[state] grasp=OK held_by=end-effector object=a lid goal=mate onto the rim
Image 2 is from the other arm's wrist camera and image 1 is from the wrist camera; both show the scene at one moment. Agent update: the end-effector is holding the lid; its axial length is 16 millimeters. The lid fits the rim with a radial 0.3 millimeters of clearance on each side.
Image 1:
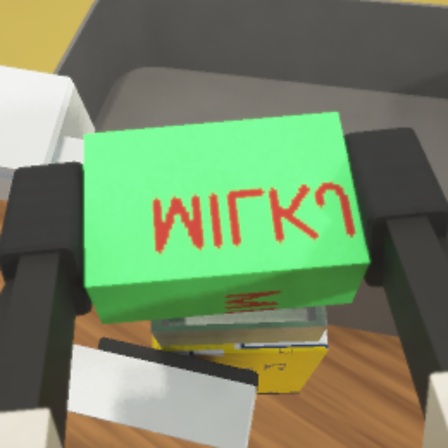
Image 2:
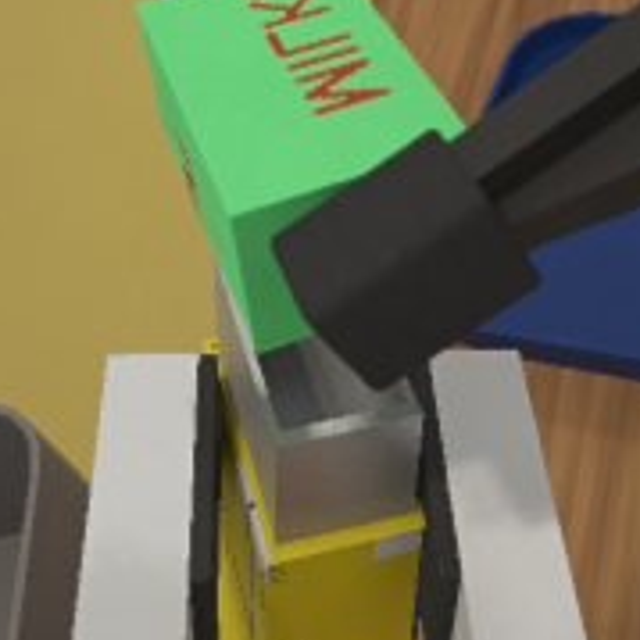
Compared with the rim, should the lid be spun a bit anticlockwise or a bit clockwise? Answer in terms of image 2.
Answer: clockwise
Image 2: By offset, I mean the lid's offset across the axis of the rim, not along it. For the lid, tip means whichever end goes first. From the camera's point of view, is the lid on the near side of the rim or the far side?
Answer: The near side.
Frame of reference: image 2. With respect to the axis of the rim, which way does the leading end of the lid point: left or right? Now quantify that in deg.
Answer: Right, 7 deg
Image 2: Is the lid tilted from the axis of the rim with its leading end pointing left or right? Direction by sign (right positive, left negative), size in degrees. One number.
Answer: 7
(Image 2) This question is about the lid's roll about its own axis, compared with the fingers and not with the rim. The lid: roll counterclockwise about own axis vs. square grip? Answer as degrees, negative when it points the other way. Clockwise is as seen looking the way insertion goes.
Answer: 0
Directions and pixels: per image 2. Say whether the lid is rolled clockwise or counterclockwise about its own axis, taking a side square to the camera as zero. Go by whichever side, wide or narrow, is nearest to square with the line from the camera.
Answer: Counterclockwise
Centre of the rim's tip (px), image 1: [235, 281]
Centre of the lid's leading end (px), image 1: [219, 241]
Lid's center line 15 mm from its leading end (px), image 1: [218, 197]
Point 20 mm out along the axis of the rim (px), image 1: [234, 250]
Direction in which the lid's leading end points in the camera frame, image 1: [0.05, 0.53, 0.84]
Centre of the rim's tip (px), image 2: [310, 324]
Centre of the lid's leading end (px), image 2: [306, 197]
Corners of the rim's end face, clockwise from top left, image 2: [213, 247], [338, 224], [423, 414], [275, 447]
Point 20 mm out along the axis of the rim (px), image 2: [312, 184]
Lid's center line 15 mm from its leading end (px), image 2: [287, 72]
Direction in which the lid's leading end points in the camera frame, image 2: [0.13, 0.82, 0.55]
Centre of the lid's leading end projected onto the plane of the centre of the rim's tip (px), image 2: [304, 341]
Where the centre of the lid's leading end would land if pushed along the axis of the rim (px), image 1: [222, 273]
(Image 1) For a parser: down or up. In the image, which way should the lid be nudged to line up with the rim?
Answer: down
